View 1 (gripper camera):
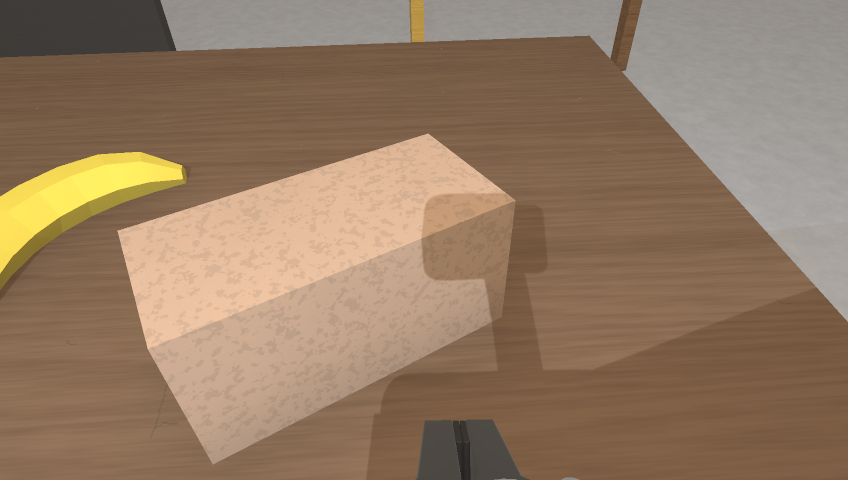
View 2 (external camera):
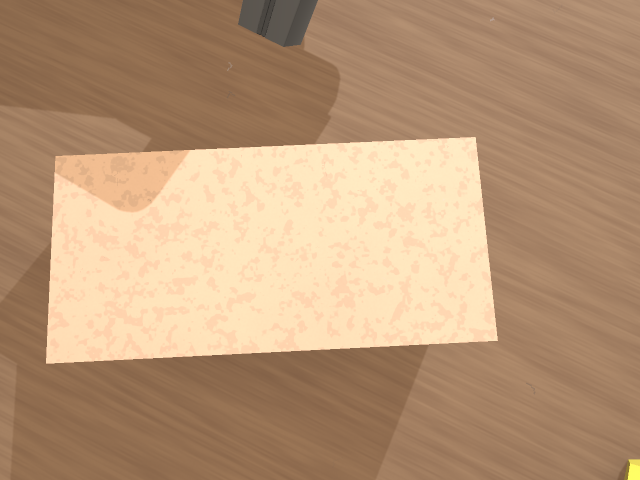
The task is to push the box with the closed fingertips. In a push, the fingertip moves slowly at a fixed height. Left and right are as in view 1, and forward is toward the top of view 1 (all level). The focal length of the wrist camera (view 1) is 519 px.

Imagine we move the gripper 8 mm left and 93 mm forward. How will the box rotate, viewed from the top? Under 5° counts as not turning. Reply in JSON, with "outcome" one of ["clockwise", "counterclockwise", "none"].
{"outcome": "counterclockwise"}

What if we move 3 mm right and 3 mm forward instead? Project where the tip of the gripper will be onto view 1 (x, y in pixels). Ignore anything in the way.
[468, 444]

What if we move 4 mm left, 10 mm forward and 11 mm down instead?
[446, 443]
